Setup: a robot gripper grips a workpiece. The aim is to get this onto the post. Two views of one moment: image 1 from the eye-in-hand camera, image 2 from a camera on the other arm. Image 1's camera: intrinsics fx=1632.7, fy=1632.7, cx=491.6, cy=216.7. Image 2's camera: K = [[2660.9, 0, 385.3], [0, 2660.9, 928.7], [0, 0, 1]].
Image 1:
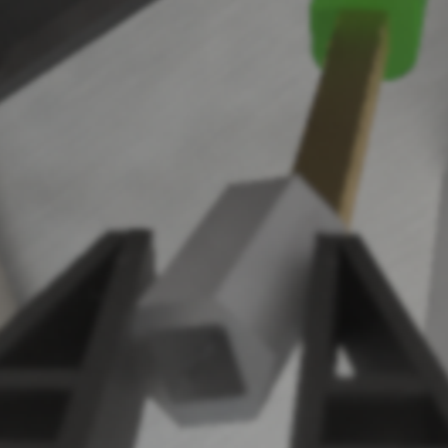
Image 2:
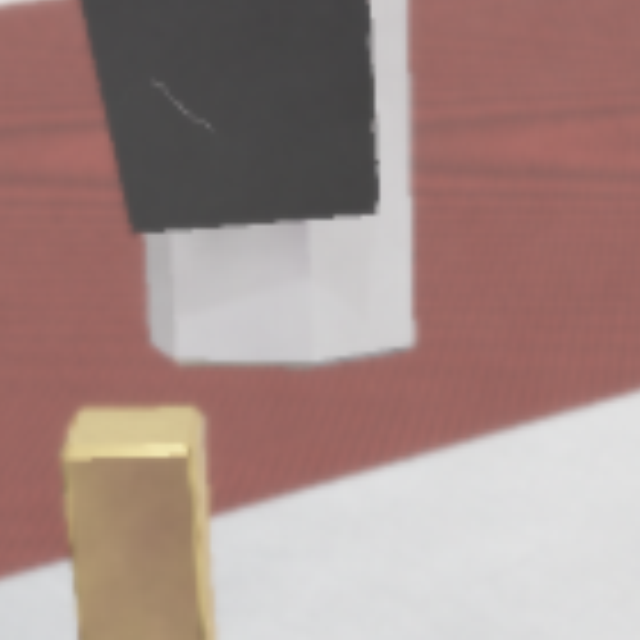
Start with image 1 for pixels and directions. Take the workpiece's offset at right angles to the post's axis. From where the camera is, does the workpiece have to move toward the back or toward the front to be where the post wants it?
back
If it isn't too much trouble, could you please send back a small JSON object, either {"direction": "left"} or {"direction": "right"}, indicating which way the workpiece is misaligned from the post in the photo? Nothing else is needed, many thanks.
{"direction": "left"}
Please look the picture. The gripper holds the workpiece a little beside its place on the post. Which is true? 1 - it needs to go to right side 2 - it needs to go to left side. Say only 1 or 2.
1
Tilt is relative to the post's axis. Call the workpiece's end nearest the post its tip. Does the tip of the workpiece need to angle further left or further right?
Further left
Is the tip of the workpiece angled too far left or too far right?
Too far right
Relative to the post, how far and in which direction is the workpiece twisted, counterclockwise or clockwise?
It's twisted 16° counterclockwise.
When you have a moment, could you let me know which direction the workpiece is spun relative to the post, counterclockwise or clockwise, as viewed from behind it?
Counterclockwise
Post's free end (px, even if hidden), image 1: [297, 286]
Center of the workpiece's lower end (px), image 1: [280, 234]
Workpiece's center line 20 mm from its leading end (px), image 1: [207, 348]
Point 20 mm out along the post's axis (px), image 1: [266, 407]
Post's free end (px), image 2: [132, 426]
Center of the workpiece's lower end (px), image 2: [280, 349]
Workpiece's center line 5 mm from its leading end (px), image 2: [276, 241]
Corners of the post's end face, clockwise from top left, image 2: [81, 410], [192, 406], [185, 443], [69, 446]
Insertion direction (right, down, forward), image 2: [0.03, 0.87, 0.49]
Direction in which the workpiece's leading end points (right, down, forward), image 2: [0.02, 0.94, 0.35]
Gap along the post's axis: 3 mm
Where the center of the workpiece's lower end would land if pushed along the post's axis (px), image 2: [283, 415]
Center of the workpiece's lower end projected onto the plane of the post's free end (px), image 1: [285, 217]
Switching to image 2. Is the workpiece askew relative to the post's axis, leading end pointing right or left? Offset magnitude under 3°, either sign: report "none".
none
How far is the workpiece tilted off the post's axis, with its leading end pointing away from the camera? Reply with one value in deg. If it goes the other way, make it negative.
-9
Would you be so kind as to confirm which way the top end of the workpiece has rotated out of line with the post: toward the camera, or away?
Away
